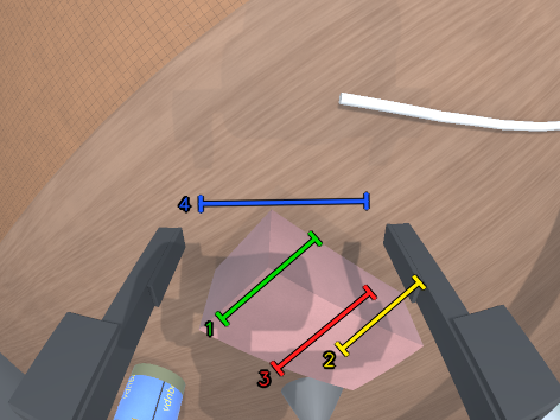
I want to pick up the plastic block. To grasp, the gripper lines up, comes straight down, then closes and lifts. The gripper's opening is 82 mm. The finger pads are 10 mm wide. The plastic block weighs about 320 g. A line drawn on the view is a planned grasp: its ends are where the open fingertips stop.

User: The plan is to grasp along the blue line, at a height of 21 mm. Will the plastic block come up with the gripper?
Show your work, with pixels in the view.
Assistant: Open fingertips: [200, 203] and [366, 201]
Way in: clear.
Between the pads: nothing. They close 9 mm to the side of it.
Answer: No.
